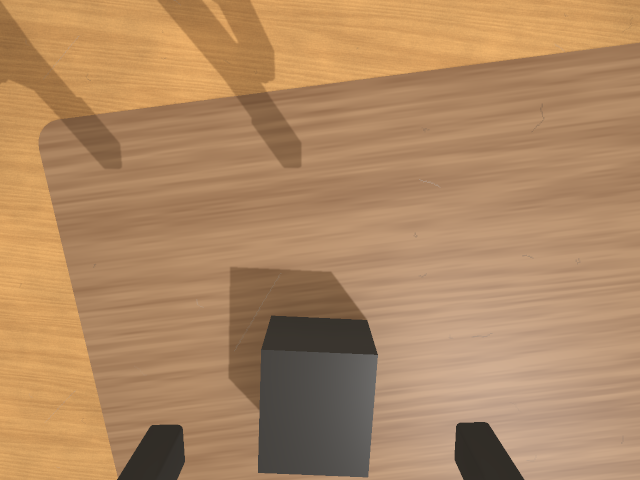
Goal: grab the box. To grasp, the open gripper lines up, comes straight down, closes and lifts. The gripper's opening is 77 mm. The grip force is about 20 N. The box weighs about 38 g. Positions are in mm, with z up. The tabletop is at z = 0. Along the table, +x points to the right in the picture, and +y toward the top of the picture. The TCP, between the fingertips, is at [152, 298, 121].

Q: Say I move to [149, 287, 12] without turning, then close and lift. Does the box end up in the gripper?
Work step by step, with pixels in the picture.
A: Open fingertips: [241, 332] and [385, 331]
Their height above the table: 12 mm
Way in: clear.
The fingers overlap it by 32 mm from their tips.
Width at the pads: 53 mm
Once gripped, the pads press on it head-on.
Weight: about 38 g
Center of mass: [316, 391], 30 mm horizontally from the middle of where it's gripped
The pads can hold that.
Answer: Yes.

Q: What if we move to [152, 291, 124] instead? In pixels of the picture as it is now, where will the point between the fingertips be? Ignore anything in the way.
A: [319, 472]

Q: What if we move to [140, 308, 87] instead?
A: [287, 357]

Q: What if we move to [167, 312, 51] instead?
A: [354, 311]
